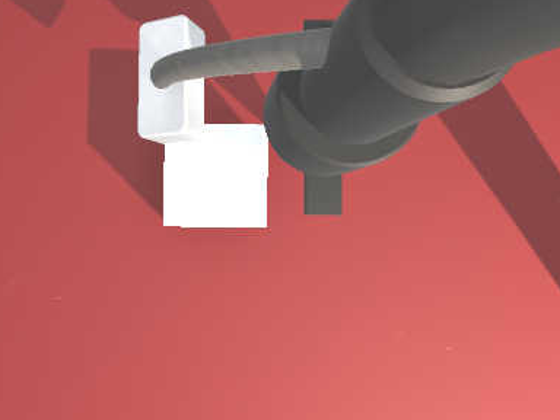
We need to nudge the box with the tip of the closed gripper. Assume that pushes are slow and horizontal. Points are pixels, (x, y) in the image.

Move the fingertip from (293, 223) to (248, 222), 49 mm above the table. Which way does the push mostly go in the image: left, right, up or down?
left

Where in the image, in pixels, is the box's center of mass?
(214, 178)

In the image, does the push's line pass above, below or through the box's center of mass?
Below it

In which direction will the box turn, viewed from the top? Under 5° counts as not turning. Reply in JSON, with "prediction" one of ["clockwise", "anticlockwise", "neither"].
{"prediction": "clockwise"}
